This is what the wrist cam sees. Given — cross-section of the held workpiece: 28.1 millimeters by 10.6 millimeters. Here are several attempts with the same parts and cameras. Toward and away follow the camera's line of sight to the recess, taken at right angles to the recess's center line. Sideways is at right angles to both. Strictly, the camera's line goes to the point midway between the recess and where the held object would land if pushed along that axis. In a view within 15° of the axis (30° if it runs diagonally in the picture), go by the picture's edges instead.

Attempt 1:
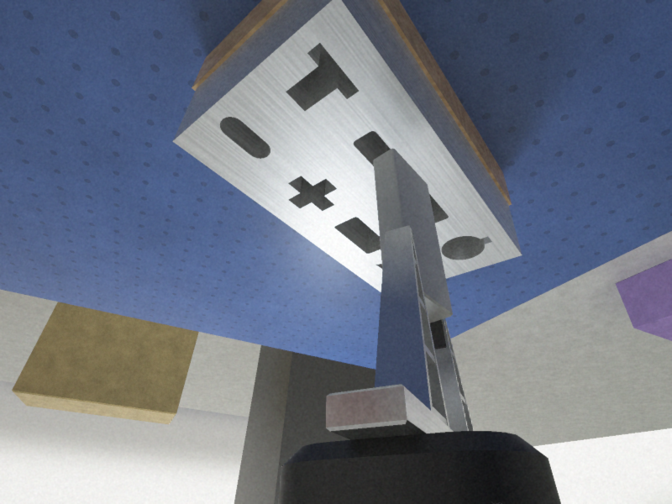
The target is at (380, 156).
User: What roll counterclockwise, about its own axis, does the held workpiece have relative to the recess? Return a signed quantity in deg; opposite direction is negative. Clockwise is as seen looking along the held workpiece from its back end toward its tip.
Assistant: +2

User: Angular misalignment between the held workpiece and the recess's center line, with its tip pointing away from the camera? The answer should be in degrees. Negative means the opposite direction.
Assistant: +1

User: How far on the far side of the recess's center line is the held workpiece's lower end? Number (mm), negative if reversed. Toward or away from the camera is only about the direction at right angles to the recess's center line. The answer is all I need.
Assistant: -6.1

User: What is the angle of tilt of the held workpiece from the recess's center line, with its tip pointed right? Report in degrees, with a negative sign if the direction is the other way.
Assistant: -3

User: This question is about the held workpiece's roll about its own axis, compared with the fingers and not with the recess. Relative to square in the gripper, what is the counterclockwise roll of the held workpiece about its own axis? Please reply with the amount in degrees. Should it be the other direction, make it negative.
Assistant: +16

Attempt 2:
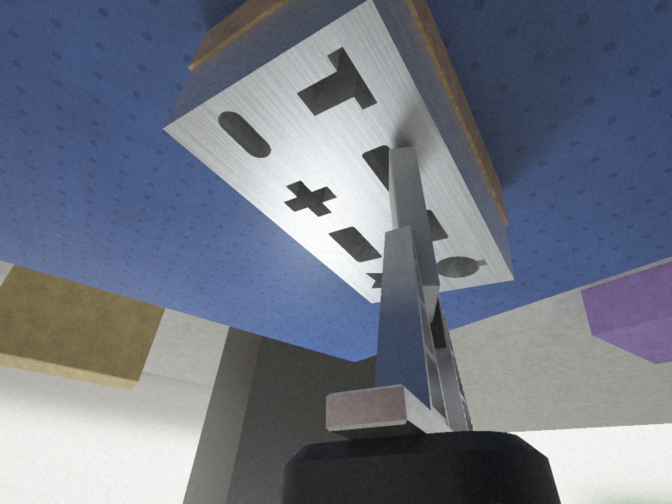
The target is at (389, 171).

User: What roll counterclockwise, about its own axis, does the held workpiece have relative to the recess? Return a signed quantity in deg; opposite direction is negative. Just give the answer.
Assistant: -26

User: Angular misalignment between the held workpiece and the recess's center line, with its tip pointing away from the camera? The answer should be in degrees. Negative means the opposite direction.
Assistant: +3

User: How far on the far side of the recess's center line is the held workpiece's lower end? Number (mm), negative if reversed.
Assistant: -2.5

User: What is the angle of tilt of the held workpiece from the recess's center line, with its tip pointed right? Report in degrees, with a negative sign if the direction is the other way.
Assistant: -6

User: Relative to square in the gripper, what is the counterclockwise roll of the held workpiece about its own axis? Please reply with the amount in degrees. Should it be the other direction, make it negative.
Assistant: -18

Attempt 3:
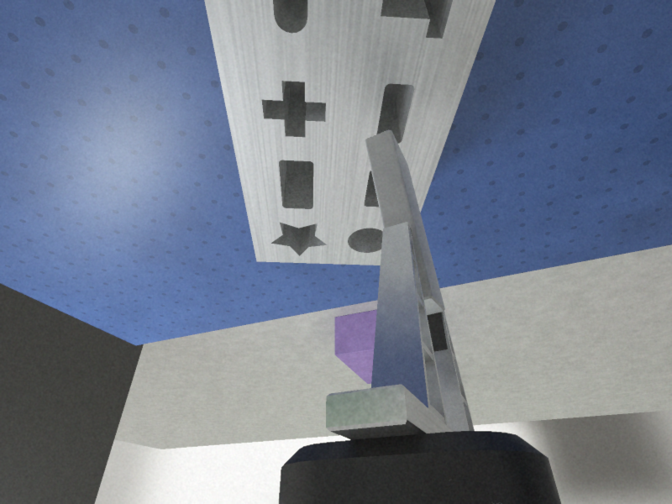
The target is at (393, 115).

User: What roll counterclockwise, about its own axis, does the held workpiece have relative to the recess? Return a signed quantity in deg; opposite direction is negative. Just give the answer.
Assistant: +28

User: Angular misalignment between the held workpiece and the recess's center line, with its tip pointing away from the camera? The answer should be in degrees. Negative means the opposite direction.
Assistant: -15

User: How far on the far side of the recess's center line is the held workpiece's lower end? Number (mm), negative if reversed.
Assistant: -1.7

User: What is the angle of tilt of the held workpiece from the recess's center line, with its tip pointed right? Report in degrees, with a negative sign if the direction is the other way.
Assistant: -5

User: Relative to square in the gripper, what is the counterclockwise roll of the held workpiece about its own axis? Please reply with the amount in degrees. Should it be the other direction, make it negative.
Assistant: 0

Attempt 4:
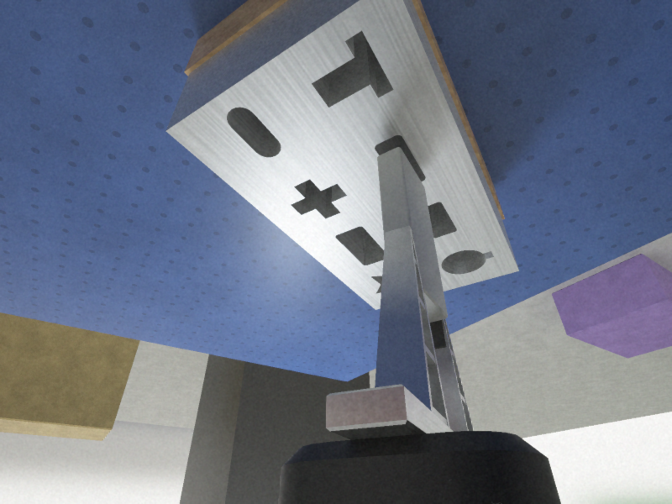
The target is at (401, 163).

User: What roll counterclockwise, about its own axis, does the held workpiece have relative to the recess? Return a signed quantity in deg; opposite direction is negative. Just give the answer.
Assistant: 0

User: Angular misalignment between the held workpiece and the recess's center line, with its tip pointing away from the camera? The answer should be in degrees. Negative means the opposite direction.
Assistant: 0

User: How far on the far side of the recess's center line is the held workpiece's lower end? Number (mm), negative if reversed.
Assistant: +0.2

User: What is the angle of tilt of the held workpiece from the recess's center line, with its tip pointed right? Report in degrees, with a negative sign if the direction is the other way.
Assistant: 0

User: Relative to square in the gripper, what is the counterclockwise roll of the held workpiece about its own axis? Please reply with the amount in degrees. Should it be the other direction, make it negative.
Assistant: +7

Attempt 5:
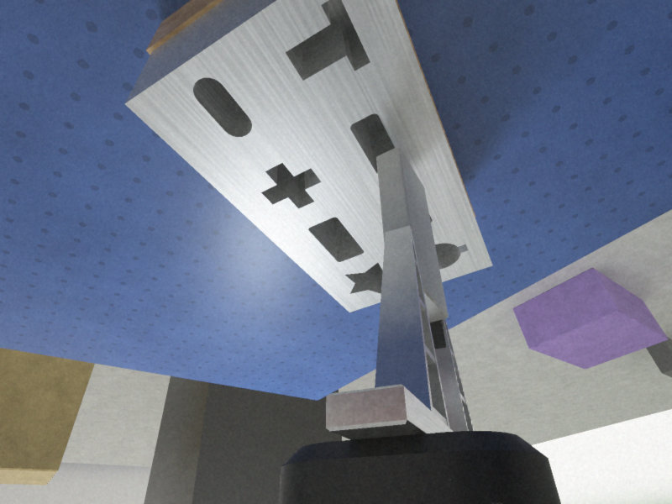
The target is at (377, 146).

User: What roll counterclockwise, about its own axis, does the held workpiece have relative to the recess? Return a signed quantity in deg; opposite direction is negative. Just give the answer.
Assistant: +4

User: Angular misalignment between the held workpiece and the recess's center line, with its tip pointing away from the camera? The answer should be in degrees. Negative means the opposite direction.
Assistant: -2

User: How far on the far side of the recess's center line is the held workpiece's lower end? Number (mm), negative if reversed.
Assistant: +10.9

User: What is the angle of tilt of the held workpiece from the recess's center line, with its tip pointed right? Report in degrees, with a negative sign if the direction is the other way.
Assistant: +5

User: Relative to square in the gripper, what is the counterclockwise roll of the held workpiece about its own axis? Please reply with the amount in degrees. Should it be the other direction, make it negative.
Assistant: +7

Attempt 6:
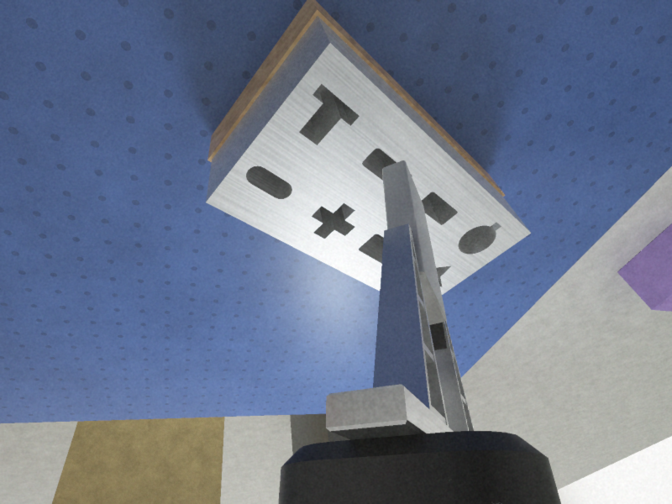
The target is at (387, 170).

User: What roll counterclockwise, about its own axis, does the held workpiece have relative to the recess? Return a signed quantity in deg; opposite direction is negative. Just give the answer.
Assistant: -22

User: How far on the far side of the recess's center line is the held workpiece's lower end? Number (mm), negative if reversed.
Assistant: -13.5

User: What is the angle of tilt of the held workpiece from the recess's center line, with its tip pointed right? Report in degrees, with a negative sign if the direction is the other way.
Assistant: +10

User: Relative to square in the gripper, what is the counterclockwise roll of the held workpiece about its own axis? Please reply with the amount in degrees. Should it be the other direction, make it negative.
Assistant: +1

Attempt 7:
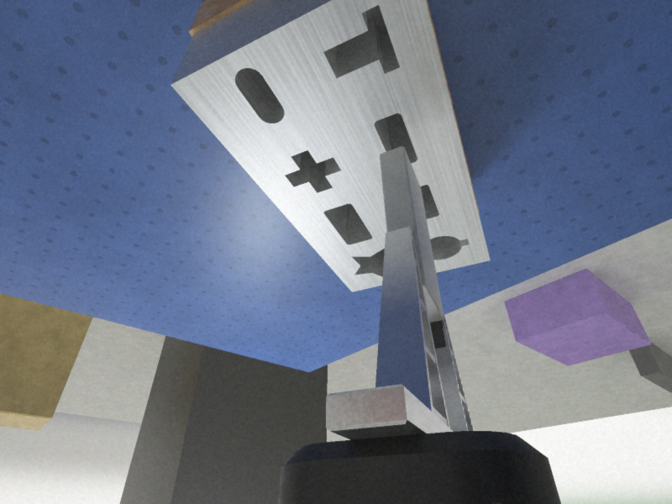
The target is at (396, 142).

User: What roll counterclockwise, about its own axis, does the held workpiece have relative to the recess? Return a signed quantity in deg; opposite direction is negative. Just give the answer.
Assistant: 0

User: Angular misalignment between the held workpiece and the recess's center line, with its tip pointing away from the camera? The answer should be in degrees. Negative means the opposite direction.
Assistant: 0

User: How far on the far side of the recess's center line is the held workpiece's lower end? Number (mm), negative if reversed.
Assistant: 0.0

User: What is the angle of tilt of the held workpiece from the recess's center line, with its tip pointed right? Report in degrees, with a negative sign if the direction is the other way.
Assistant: 0

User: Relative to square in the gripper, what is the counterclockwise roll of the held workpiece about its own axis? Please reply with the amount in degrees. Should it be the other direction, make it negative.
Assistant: 0

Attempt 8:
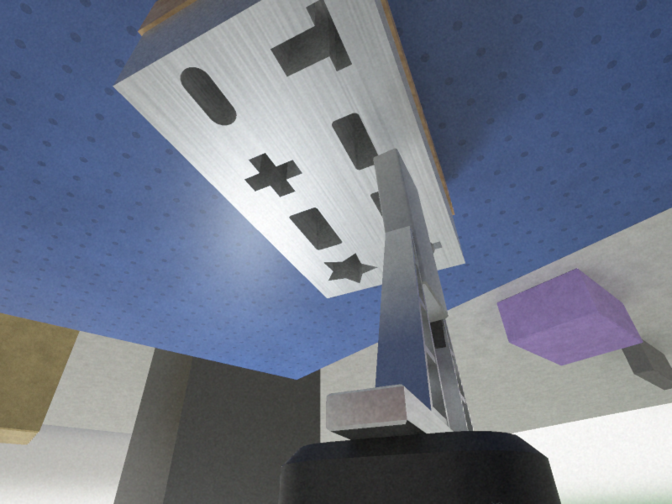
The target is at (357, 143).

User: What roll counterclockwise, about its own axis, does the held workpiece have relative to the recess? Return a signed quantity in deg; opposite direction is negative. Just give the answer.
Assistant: +3

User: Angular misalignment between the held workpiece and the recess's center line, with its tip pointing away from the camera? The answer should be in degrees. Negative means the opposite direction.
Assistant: 0

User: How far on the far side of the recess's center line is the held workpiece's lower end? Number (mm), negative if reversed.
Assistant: +8.2

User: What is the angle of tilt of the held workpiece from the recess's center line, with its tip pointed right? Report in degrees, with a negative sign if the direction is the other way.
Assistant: -1

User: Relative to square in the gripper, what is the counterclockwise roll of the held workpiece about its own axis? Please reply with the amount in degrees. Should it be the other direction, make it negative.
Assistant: +3
